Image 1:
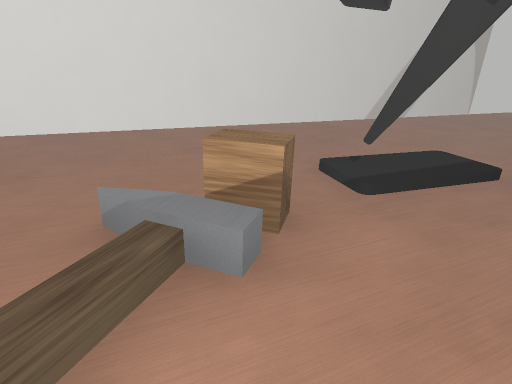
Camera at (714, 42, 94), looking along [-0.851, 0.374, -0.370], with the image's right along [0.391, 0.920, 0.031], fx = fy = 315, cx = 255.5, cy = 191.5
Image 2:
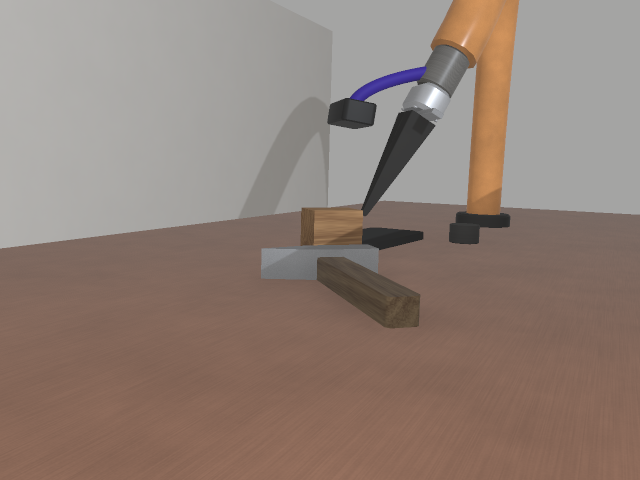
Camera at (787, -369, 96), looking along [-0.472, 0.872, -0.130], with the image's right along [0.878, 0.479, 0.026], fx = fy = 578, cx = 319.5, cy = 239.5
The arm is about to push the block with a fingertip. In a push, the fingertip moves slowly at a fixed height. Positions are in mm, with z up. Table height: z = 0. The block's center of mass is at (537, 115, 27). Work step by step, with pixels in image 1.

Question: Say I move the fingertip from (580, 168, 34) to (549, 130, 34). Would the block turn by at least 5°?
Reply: Center of mass: (250, 178)
Path: (362, 181) to (280, 172)
The line of the push goes through the center of mass.
That leaves almost no lever to turn it.
Answer: No.
